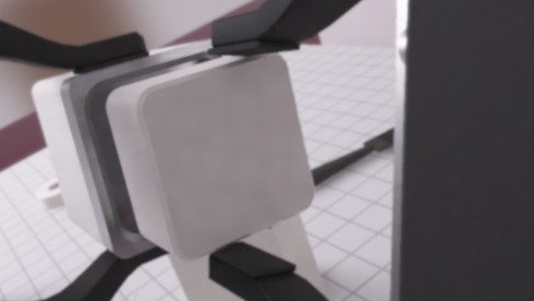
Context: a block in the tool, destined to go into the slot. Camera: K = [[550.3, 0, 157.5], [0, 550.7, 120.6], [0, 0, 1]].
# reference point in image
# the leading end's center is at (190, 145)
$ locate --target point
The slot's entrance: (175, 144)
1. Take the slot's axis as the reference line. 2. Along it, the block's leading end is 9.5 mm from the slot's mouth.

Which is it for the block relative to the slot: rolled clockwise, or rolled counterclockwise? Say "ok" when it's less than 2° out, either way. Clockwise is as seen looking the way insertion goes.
ok
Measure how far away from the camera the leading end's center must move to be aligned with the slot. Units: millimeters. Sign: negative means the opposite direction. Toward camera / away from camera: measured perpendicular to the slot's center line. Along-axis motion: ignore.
+0.7
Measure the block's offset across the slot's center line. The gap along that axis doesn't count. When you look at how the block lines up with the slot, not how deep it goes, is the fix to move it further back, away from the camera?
Yes
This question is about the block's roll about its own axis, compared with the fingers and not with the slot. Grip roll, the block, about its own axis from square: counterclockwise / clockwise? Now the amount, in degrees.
16° counterclockwise
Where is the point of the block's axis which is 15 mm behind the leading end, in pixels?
(222, 151)
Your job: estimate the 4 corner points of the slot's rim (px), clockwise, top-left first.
(86, 92), (220, 53), (253, 189), (127, 241)
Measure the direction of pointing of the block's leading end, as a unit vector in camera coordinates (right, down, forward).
[-0.41, -0.04, 0.91]
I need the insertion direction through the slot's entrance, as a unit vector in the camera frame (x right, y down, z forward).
[-0.41, -0.04, 0.91]
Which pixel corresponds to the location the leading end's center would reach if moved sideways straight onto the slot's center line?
(192, 147)
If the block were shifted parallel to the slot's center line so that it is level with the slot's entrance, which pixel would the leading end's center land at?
(173, 142)
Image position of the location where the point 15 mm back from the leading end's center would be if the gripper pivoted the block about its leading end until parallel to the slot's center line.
(222, 151)
